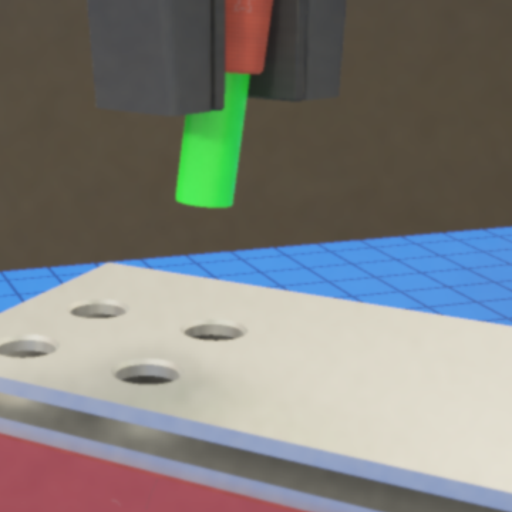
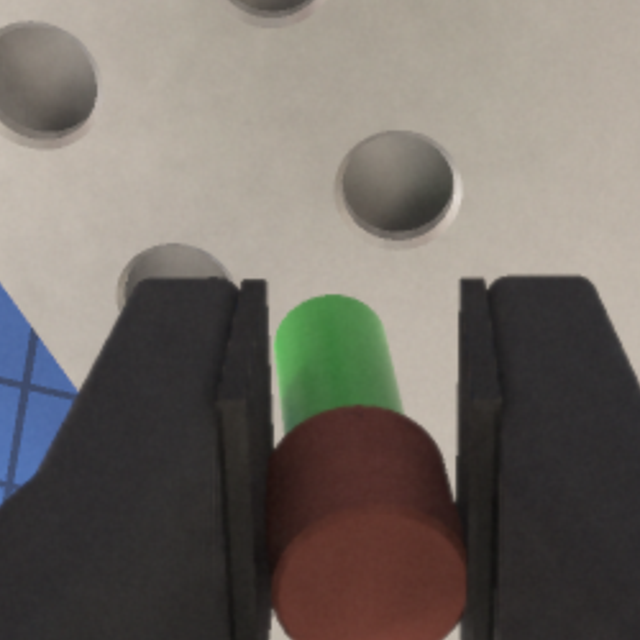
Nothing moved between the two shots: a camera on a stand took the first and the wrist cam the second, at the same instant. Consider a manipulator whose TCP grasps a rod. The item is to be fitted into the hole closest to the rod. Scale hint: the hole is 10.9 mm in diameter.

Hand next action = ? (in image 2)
Tilt the rod's rear end 6 degrees to the left, pivoting on its tip. Move the rod 5.7 mm to the right and 3.6 mm toward the viewer. Then guide it straight in.
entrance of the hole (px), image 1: (213, 329)
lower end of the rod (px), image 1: (204, 201)
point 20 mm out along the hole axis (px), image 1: (218, 221)
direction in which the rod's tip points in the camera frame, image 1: [-0.08, 0.92, 0.38]
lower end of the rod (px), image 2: (330, 345)
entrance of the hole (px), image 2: (398, 191)
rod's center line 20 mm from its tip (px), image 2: (352, 471)
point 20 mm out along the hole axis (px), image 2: (399, 283)
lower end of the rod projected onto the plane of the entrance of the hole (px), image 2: (338, 224)
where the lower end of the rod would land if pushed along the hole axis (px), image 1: (198, 340)
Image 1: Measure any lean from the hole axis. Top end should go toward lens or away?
toward
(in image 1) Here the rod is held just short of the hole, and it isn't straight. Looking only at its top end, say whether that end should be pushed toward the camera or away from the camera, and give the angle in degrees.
Toward the camera, 4°
